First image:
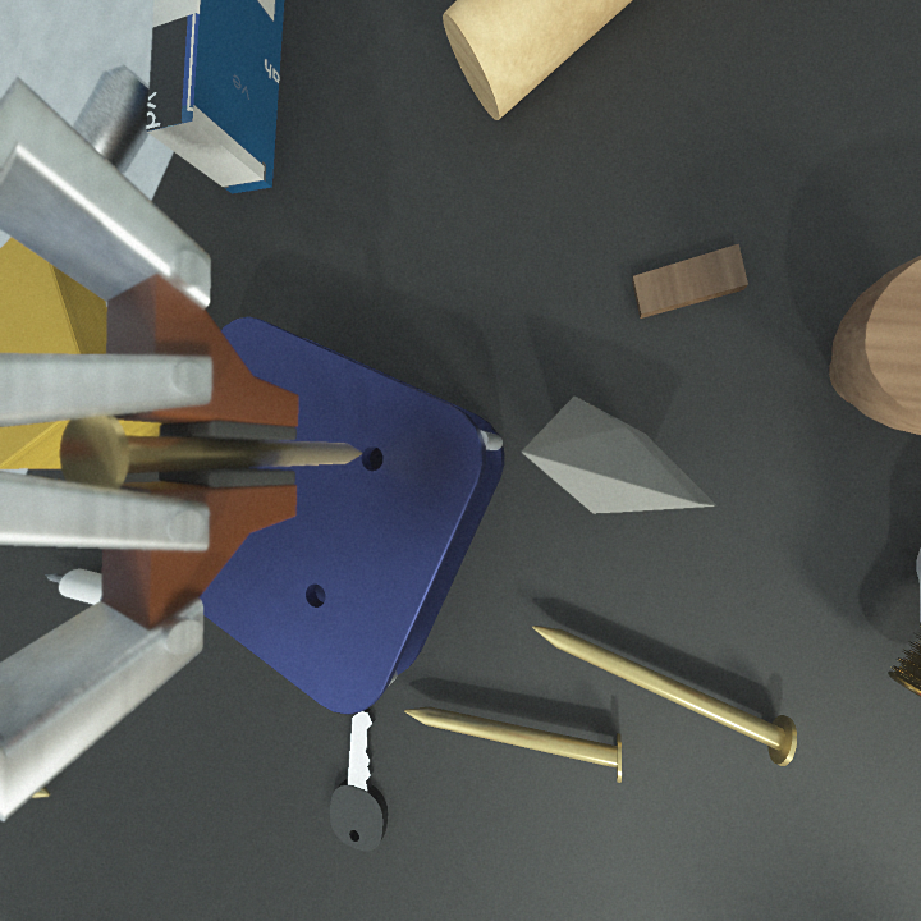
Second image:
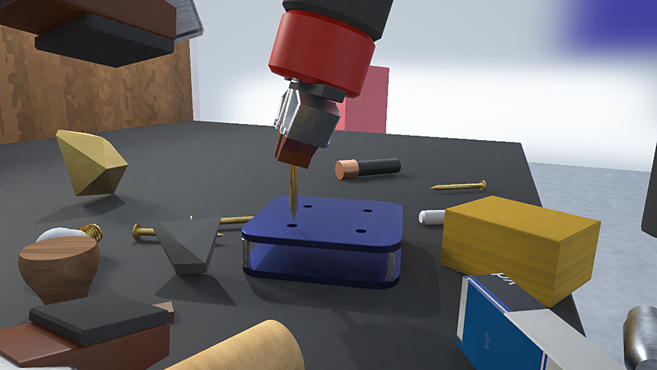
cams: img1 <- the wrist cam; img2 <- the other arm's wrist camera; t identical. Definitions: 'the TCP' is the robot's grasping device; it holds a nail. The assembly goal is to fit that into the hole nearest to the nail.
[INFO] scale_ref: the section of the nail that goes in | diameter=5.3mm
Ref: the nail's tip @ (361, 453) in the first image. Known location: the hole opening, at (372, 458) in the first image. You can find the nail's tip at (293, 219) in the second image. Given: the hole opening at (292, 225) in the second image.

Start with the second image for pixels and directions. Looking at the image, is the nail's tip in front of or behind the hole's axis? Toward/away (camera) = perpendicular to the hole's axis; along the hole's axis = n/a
In front
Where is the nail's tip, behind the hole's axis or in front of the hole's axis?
In front
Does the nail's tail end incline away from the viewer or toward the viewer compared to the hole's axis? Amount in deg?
Away, 1.4°
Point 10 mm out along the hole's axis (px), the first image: (352, 458)
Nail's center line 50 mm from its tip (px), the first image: (200, 454)
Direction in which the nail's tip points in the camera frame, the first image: [0.32, -0.02, 0.95]
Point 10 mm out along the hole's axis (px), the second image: (292, 210)
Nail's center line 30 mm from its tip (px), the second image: (293, 173)
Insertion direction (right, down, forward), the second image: [-0.02, 0.97, 0.24]
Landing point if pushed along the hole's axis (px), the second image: (293, 226)
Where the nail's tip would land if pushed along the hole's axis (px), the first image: (369, 453)
